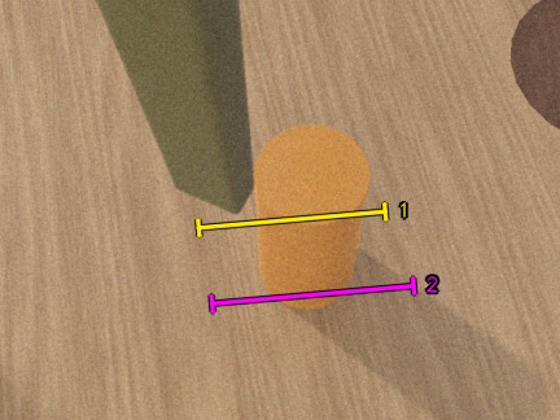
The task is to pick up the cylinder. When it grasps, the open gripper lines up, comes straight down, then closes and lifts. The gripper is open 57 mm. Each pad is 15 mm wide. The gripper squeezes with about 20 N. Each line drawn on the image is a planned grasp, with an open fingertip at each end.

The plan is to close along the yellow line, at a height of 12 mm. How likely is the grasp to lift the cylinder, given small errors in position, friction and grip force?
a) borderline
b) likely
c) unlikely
b
